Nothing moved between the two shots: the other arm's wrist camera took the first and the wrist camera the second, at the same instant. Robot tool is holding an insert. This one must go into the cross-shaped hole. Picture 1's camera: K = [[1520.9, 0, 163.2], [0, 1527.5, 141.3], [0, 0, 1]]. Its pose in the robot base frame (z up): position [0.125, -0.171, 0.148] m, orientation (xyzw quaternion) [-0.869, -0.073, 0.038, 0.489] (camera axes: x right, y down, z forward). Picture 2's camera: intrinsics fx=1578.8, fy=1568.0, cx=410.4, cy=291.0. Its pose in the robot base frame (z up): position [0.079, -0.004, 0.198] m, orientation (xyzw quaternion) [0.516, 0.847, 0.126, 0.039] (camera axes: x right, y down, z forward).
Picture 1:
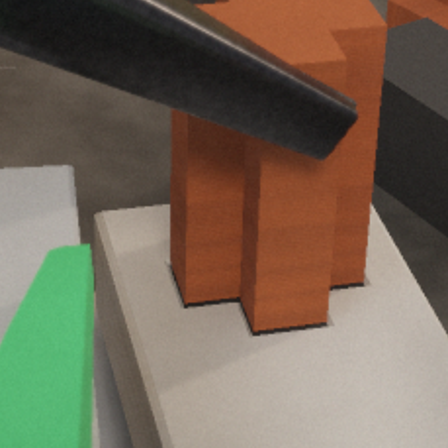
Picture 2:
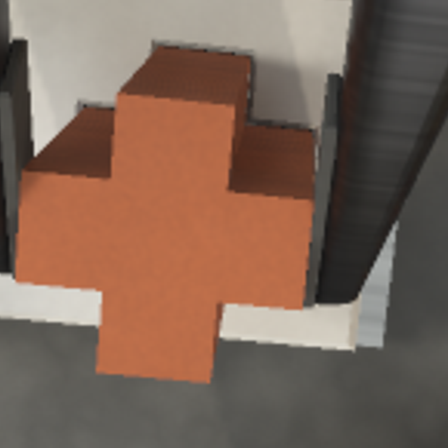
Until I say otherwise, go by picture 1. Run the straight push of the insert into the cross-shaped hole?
Yes. It's lined up and straight, so slide it straight in.

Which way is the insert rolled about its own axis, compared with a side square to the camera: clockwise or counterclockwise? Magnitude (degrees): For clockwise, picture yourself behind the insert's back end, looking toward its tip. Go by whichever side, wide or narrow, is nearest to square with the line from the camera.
Counterclockwise, 17°
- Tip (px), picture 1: (266, 270)
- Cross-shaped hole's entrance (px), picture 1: (266, 272)
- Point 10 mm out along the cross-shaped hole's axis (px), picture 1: (269, 211)
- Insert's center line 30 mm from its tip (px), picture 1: (275, 79)
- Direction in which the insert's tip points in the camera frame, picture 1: [-0.01, 0.85, 0.52]
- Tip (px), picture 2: (195, 163)
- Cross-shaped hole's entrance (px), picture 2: (194, 163)
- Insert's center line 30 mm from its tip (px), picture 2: (172, 220)
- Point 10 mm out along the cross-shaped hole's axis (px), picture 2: (187, 180)
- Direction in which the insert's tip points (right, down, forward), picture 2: [-0.06, -0.25, 0.97]
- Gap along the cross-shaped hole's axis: 0 mm
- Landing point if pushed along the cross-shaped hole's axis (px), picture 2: (195, 163)
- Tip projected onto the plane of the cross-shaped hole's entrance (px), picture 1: (266, 271)

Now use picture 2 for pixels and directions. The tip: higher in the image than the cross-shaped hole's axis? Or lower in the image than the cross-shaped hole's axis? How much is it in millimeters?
0 mm
